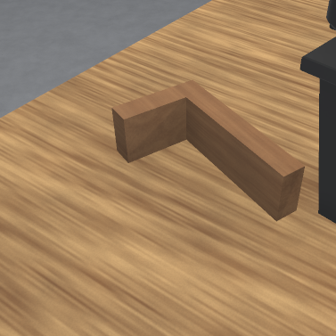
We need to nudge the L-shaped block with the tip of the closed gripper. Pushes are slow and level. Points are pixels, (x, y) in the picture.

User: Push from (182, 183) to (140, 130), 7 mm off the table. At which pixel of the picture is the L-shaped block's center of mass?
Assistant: (206, 138)

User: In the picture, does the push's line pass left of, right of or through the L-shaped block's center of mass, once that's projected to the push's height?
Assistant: Left of it

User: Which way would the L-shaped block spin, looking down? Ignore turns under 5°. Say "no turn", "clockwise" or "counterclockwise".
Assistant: clockwise
